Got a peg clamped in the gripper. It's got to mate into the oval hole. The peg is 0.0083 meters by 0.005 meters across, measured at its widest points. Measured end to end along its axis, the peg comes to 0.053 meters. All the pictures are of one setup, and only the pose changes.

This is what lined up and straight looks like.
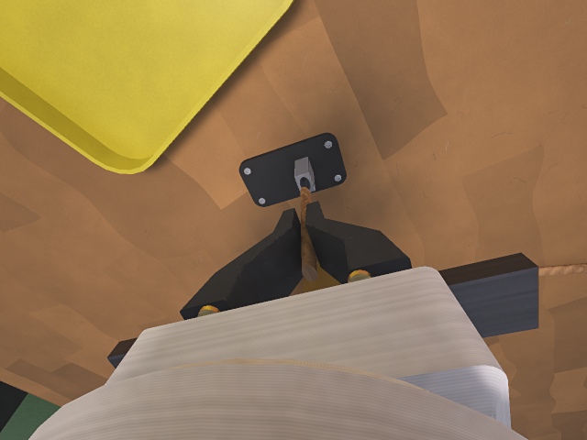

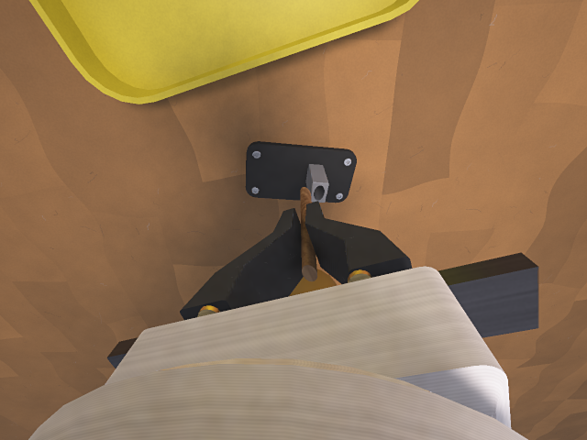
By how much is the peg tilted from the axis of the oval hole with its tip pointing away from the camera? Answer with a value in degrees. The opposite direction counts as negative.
+2

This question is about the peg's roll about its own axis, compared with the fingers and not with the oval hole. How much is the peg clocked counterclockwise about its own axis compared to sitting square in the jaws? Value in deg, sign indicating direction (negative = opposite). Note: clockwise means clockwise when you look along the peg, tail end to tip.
0

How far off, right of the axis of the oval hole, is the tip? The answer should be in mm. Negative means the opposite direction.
-7
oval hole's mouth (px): [319, 193]
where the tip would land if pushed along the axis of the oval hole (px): [305, 193]
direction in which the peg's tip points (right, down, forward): [0.01, -0.58, 0.81]

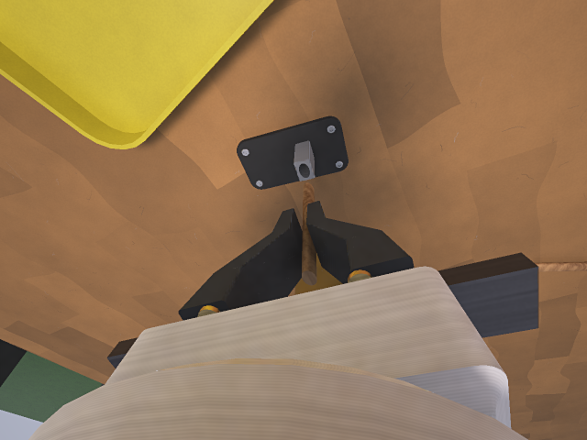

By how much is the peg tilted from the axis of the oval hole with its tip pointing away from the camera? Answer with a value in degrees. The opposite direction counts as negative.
0

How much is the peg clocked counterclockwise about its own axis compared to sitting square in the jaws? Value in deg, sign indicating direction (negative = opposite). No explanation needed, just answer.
0

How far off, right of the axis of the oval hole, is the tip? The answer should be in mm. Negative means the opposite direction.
+2
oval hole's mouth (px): [304, 170]
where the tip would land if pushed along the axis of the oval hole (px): [308, 179]
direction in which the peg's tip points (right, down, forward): [0.04, -0.65, 0.76]

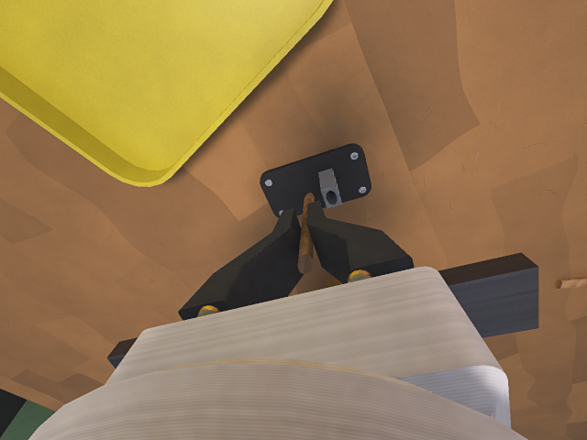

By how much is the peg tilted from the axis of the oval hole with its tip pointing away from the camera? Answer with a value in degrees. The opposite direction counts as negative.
+9

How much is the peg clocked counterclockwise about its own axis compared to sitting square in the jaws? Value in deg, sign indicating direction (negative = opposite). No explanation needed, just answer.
-26

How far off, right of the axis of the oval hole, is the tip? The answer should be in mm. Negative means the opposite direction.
-11
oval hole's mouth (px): [331, 197]
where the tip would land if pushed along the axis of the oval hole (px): [309, 199]
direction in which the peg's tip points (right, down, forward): [0.07, -0.46, 0.89]

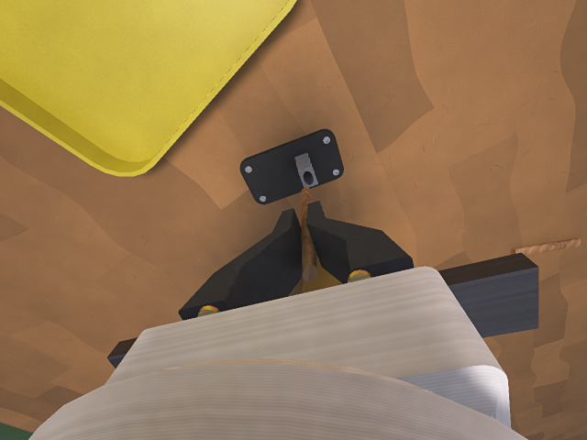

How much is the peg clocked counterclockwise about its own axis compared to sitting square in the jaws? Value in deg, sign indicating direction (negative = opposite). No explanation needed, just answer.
-28

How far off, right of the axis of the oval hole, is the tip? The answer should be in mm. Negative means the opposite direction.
-4
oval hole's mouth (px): [308, 178]
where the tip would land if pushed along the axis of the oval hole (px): [301, 179]
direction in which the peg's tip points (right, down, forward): [0.01, -0.58, 0.81]

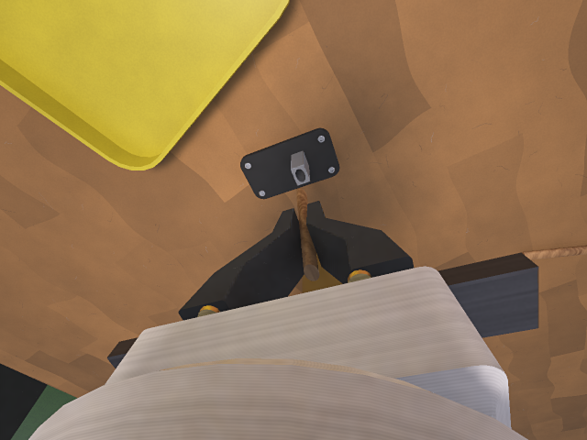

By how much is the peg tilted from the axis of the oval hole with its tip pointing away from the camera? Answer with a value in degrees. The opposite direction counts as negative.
+1

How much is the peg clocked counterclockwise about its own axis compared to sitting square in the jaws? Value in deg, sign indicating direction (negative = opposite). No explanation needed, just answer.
0

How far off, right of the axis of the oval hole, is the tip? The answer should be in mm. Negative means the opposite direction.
0
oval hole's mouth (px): [300, 175]
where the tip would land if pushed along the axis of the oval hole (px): [301, 172]
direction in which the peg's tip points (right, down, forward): [-0.04, -0.56, 0.83]
